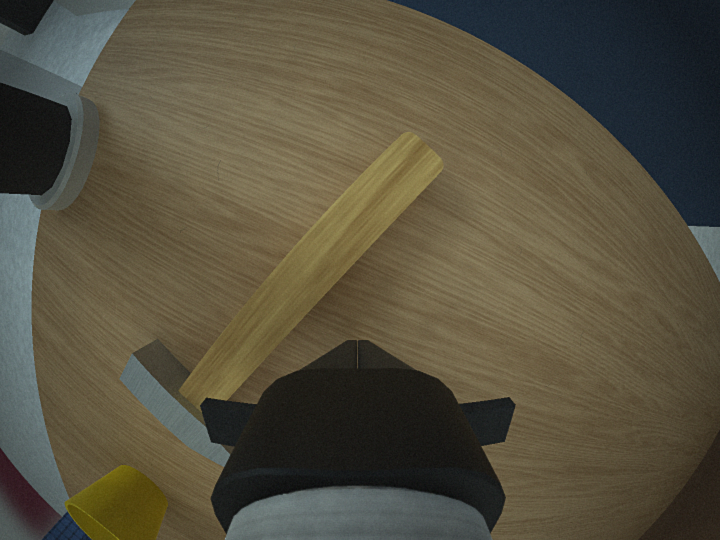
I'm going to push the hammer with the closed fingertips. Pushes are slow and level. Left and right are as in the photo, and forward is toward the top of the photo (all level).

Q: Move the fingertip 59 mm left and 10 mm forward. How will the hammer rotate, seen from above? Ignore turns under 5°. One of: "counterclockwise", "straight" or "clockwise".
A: counterclockwise

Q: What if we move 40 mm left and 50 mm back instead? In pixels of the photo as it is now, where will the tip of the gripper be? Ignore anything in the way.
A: (286, 432)

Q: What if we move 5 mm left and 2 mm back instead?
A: (347, 359)
